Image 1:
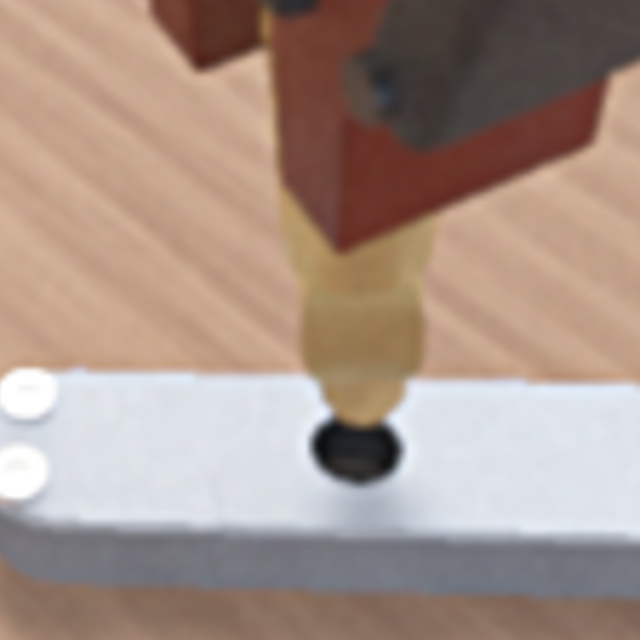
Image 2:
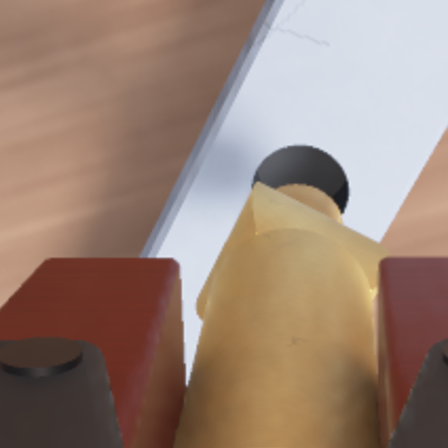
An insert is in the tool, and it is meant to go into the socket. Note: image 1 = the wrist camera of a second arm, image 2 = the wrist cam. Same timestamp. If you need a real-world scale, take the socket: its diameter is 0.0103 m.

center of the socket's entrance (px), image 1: [356, 447]
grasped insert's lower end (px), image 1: [363, 389]
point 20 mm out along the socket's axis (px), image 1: [372, 322]
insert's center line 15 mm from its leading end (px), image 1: [360, 294]
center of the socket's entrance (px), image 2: [300, 191]
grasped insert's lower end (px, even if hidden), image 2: [297, 228]
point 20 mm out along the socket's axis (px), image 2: [294, 272]
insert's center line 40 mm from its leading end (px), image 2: [283, 385]
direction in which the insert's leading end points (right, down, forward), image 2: [0.00, -0.43, 0.90]
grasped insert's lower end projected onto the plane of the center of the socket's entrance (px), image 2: [300, 190]
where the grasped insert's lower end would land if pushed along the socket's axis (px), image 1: [355, 447]

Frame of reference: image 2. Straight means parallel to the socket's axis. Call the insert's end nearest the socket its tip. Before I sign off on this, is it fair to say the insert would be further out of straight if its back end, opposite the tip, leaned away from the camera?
No

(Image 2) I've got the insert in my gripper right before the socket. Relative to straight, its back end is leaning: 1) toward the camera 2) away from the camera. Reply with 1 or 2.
1

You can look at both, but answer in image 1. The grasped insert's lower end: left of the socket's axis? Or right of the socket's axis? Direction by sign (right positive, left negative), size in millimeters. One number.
-0.1

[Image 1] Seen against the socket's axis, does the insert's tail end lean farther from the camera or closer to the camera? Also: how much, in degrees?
closer, 3.4 degrees

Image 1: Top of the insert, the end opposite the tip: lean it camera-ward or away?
Away

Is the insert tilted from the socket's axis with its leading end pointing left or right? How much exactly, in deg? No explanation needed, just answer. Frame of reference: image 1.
right, 5.4 degrees

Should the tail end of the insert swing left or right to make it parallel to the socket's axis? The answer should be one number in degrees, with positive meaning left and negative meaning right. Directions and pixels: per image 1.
-5.4
